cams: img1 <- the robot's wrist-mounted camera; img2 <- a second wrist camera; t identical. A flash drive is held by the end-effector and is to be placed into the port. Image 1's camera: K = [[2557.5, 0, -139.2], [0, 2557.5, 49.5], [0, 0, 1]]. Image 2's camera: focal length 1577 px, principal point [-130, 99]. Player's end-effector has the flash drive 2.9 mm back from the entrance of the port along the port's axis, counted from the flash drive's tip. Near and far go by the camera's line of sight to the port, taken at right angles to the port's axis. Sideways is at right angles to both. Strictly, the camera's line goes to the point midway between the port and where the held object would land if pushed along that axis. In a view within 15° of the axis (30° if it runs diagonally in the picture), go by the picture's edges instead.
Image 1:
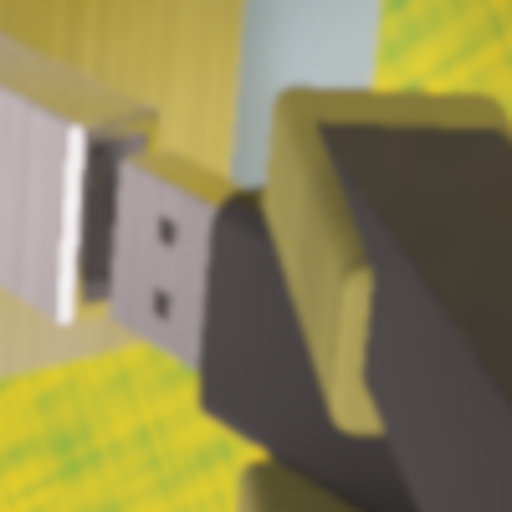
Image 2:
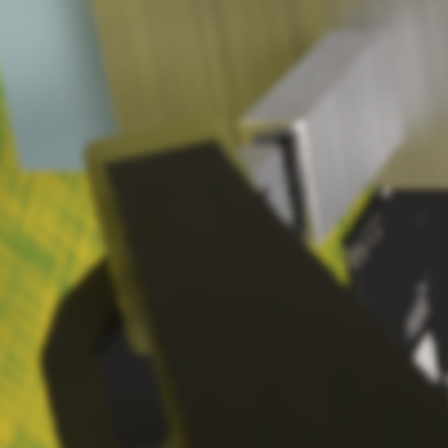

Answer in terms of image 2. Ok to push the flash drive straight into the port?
Yes. It's lined up and straight, so push it straight in.
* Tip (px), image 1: [139, 233]
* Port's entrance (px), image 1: [113, 219]
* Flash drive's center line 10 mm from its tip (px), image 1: [231, 284]
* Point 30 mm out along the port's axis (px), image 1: [411, 384]
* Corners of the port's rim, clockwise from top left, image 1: [91, 141], [147, 131], [135, 294], [79, 307]
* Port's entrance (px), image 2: [278, 184]
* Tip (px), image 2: [269, 194]
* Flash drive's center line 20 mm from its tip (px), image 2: [196, 276]
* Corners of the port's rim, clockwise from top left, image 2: [249, 133], [291, 133], [308, 234], [267, 232]
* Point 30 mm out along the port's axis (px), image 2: [167, 309]
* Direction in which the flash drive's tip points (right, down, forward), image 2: [0.56, -0.37, 0.74]
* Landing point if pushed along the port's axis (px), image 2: [278, 183]
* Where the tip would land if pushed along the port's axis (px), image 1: [113, 219]
